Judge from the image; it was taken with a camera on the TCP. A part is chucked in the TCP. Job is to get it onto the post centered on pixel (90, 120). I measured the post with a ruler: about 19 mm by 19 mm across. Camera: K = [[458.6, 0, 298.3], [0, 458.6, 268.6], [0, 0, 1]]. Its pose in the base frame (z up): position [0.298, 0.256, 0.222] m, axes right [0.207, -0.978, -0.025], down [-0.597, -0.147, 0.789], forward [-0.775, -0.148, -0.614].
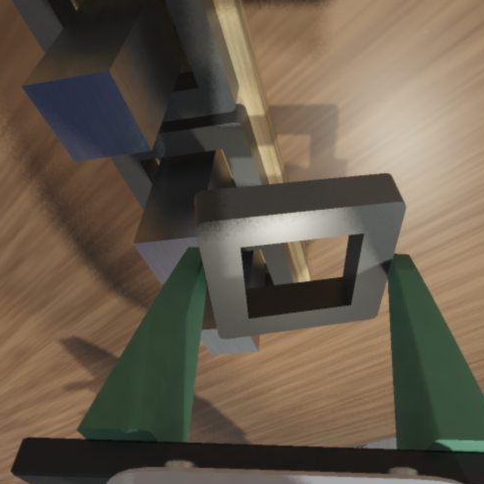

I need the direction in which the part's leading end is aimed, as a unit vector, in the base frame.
[-0.07, 0.19, -0.98]
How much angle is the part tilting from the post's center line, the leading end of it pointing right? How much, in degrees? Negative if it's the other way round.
-10
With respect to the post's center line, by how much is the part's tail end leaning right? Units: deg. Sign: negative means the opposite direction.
10
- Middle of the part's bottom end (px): (294, 249)
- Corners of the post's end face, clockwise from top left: (21, 86), (109, 70), (151, 150), (74, 161)
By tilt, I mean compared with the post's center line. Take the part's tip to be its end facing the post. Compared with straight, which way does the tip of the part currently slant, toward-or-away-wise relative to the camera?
Away from the camera
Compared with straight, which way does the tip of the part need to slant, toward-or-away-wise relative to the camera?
Toward the camera
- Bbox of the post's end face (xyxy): [21, 70, 151, 161]
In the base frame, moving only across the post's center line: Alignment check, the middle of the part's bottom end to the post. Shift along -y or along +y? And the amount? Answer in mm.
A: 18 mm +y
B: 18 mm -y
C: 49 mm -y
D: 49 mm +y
D
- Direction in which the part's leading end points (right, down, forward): [-0.17, -0.76, 0.63]
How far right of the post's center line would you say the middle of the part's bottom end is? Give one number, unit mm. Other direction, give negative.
51
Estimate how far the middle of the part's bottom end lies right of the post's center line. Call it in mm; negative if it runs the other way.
51
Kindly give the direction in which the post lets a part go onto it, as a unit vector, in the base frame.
[0.00, 0.00, -1.00]
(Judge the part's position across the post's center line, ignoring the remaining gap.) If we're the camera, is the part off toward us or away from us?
away from us
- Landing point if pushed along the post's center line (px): (295, 228)
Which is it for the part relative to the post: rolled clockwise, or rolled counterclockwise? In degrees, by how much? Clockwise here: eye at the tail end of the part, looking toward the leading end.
Clockwise, 12°
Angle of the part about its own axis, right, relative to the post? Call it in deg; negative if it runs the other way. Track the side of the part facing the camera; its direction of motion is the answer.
12
